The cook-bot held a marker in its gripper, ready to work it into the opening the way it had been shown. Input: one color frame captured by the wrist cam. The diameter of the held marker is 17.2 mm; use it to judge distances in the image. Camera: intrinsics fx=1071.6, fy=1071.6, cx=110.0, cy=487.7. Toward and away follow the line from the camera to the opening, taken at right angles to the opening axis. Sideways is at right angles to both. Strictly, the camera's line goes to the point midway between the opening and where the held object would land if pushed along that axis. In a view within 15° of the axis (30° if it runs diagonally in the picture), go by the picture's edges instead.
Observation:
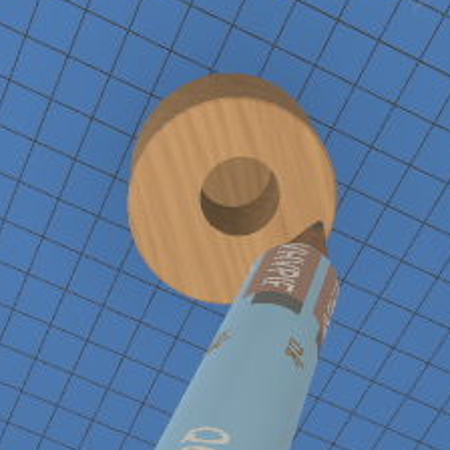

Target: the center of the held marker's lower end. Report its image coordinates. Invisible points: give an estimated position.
[319, 224]
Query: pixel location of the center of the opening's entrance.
[239, 197]
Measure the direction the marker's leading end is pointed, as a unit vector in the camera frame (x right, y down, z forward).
[0.28, -0.50, 0.82]
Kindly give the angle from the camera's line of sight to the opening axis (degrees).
16
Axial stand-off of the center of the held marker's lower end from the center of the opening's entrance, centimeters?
3.87 cm
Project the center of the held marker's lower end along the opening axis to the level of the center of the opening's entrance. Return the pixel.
[300, 178]
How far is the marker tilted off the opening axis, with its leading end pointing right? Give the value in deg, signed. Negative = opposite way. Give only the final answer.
13
